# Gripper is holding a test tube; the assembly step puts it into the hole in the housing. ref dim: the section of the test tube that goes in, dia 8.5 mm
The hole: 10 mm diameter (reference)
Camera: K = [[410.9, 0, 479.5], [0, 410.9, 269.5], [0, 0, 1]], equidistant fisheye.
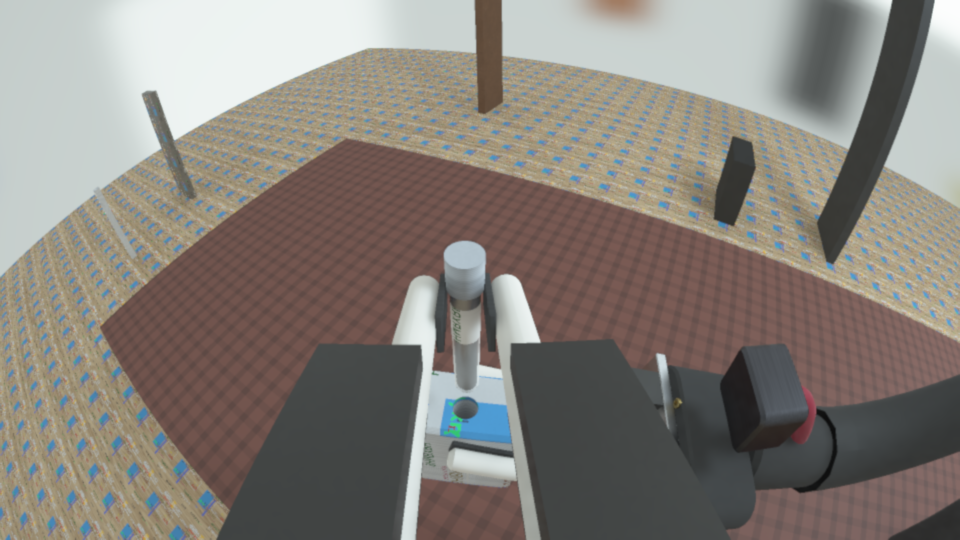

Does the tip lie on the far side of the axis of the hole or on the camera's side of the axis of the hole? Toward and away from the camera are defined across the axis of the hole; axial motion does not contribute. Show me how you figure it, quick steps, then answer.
Tip at (466, 383), hole at (465, 407)
Gap along the axis ≈ 13.4 mm
Pushed straight in, it lands at (467, 400)
Its miss has a component of 7.0 px away from the camera
Scale that way ≈ 2.28 px/mm
Offset = 7.0 / 2.28 = 3.1 mm
Answer: Far side
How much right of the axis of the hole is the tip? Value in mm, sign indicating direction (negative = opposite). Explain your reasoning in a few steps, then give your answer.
Tip at (466, 383), hole at (465, 407)
Gap along the axis ≈ 13.4 mm
Pushed straight in, it lands at (467, 400)
Its miss has a component of 1.9 px right
Scale that way ≈ 2.6 px/mm
Offset = 1.9 / 2.6 = 0.7 mm
Answer: 0.7
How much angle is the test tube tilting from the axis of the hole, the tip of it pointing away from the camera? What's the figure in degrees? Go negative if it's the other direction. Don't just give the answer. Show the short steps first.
Tip at (466, 383)
50 mm back along its center line: (465, 288)
If it were straight, that would be at (465, 288)
The difference has a component of 0.0 px away from the camera
At about 2.75 px/mm, that's 0.0 / 2.75 = 0.0 mm
Its back end leans asin(0.0 / 50) = 0° that way
Answer: 0
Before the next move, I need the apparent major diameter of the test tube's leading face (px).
21
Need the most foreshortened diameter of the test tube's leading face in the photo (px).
18
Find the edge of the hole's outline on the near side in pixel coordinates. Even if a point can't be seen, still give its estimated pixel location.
(465, 419)
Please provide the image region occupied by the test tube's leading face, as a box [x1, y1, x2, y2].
[456, 374, 477, 392]
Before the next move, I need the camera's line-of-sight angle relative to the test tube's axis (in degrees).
30
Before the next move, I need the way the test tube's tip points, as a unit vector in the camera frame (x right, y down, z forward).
[-0.02, 0.72, 0.70]
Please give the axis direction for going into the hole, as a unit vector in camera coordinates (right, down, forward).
[-0.02, 0.72, 0.70]
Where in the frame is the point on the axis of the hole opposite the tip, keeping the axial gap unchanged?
(464, 391)
